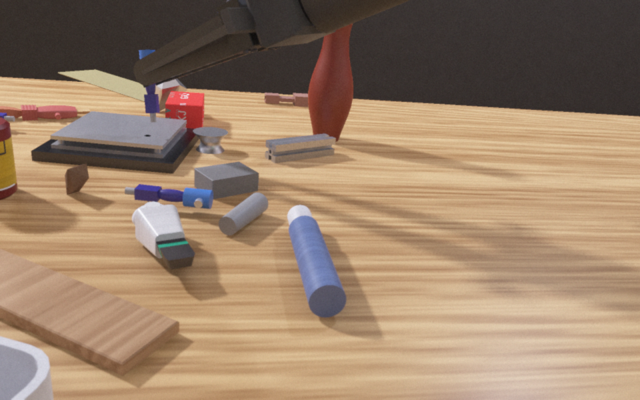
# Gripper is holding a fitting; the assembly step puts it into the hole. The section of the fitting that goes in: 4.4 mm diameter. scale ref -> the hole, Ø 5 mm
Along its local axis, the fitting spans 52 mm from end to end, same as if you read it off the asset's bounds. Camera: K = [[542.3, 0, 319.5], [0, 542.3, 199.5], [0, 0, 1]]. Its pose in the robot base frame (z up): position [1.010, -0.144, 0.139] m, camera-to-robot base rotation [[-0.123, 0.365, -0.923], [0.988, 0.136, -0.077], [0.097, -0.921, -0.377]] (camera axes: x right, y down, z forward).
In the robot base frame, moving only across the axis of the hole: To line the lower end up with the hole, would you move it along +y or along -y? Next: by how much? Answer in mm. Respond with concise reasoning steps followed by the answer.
Move right ≈ -4.5 mm, along [-0.40, 0.92, 0.00]
Move farther from the camera ≈ 1.2 mm, along [-0.92, -0.40, 0.00]
y: -4.5 × 0.92 + 1.2 × -0.4 = -4.6 mm
Answer: 4.6 mm -y

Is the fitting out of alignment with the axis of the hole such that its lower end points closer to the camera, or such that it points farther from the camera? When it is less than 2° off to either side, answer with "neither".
closer

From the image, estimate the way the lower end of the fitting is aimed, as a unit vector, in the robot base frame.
[0.18, 0.15, -0.97]

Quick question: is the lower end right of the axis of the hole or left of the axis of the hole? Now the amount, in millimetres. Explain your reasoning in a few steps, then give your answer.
Lower end at (153, 122), hole at (147, 135)
Gap along the axis ≈ 10.8 mm
Pushed straight in, it lands at (153, 136)
Its miss has a component of 6.2 px right
Scale that way ≈ 1.38 px/mm
Offset = 6.2 / 1.38 = 4.5 mm
Answer: 4.5 mm right

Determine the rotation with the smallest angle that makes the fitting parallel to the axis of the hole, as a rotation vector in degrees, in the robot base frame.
[-9, 10, 0]

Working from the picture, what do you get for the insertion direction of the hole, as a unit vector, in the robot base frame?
[0.00, 0.00, -1.00]

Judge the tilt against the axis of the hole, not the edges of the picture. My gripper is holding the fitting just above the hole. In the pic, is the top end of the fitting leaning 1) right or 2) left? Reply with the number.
2

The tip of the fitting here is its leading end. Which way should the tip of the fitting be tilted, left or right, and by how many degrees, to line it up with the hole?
Left, 4 degrees

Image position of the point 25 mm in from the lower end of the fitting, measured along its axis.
(150, 88)

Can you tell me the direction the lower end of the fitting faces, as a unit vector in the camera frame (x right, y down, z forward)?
[0.03, 0.98, 0.19]

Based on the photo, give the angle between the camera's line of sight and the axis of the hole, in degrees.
74

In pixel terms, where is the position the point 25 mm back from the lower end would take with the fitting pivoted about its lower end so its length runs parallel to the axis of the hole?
(152, 88)

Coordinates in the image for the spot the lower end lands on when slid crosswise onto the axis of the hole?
(147, 121)

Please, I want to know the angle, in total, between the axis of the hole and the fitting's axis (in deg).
14
